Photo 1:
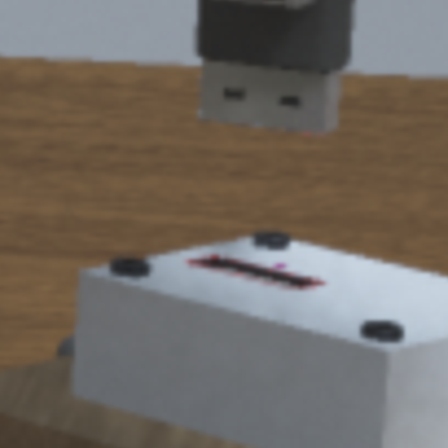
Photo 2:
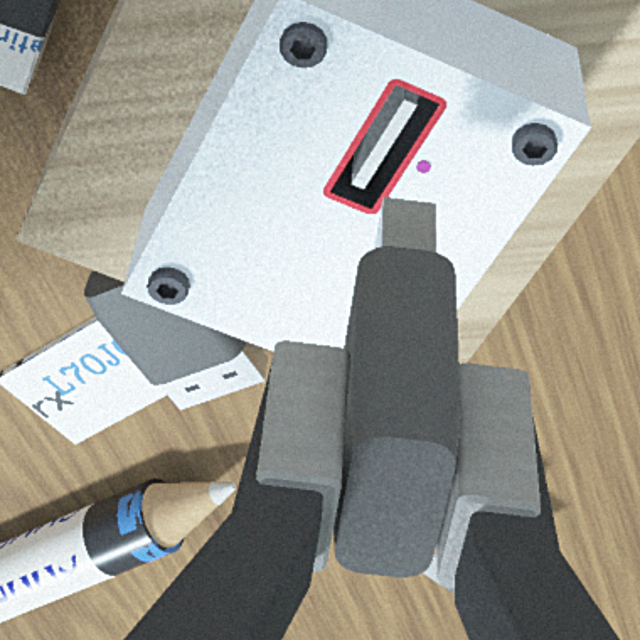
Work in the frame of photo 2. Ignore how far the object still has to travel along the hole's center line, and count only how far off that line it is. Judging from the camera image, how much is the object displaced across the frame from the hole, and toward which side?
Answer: 2 mm toward the right
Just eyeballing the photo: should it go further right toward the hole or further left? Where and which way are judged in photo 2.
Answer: It should go further left.
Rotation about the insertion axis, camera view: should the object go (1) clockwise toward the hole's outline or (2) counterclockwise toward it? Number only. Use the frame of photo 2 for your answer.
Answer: 1
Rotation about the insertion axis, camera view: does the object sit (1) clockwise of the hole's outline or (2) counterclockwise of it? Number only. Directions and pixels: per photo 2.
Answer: 2
